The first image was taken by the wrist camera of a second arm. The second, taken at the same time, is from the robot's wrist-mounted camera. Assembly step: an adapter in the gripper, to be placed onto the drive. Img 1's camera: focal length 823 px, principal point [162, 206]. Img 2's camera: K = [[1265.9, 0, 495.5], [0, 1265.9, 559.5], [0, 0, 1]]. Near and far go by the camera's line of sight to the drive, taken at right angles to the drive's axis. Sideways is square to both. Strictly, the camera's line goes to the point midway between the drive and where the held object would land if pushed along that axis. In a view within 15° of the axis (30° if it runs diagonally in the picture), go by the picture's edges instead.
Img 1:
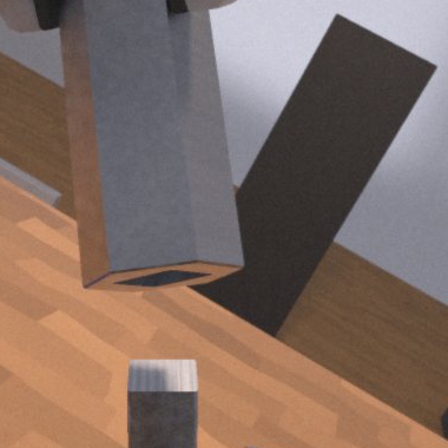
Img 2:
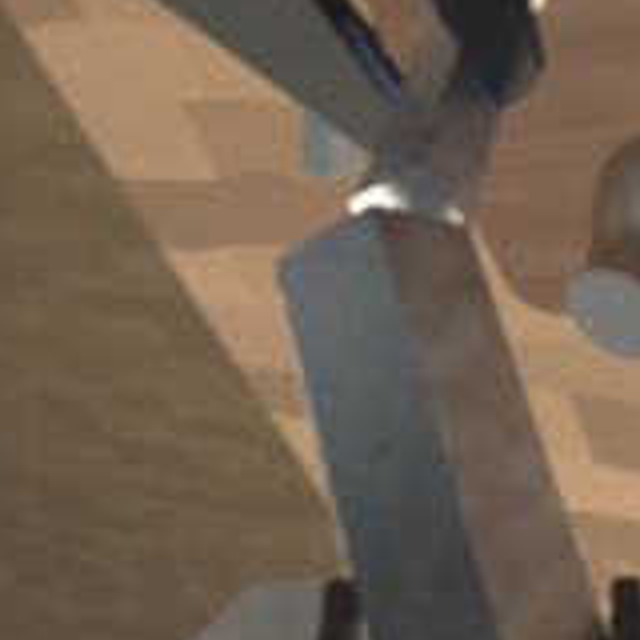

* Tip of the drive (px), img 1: [162, 374]
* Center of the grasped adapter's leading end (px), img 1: [162, 278]
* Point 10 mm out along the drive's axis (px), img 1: [162, 307]
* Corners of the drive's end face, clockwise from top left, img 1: [129, 359], [195, 359], [198, 391], [126, 391]
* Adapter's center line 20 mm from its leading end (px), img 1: [146, 134]
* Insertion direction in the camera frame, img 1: [0.00, 0.96, 0.27]
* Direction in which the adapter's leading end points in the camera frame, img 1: [0.11, 0.97, -0.24]
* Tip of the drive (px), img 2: [410, 219]
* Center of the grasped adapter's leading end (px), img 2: [373, 277]
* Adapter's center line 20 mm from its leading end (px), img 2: [423, 447]
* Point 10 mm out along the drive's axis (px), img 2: [394, 266]
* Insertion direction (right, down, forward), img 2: [0.11, -0.68, 0.73]
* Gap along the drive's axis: 14.9 mm
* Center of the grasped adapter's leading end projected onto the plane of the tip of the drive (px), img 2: [399, 204]
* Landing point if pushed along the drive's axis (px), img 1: [162, 381]
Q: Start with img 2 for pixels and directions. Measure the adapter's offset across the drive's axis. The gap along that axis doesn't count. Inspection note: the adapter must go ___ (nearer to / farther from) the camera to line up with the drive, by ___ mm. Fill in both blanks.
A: Farther from, 1.1 mm
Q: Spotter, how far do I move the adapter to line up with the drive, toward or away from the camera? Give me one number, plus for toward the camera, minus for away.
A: -1.1 mm
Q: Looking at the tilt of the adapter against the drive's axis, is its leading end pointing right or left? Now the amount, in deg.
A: 28° left
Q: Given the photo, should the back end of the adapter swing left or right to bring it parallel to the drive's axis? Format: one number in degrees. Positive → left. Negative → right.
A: 28
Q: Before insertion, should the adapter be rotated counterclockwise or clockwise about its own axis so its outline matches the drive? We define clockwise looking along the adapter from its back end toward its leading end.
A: Counterclockwise
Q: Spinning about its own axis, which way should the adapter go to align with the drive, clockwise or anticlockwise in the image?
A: It should go anticlockwise.
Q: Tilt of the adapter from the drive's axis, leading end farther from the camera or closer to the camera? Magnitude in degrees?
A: 13° closer
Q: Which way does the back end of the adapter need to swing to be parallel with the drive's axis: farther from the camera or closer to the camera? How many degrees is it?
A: 13° closer
